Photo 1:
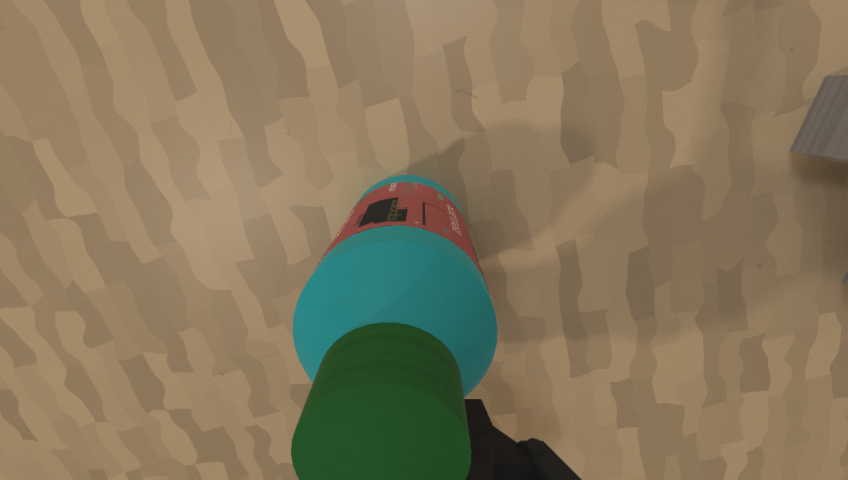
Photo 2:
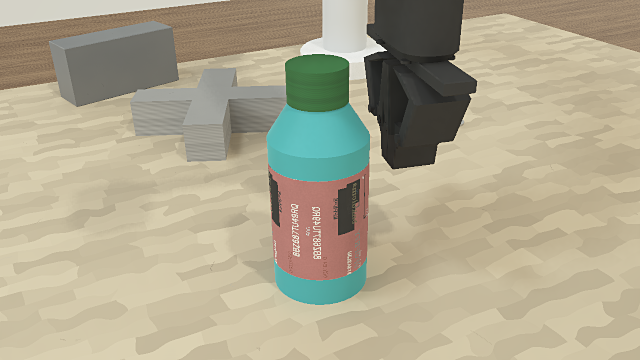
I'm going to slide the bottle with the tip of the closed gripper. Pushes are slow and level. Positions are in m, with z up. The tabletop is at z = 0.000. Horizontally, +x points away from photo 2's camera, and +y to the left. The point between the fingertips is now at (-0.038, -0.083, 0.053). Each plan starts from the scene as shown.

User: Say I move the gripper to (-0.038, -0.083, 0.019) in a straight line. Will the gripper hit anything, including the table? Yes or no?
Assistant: No

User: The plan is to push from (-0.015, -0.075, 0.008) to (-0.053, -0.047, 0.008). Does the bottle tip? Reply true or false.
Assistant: false

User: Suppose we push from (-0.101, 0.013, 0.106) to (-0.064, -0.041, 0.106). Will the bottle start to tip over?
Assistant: Yes.

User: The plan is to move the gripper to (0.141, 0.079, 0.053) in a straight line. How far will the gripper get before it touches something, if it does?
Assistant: All the way

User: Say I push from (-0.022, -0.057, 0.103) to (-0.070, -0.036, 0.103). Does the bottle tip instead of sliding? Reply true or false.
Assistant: true

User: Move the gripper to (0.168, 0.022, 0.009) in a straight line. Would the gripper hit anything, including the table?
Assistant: Yes.

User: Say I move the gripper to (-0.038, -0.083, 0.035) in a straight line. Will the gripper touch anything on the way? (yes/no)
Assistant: no

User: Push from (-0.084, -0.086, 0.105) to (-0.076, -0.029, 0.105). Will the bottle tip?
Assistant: Yes.
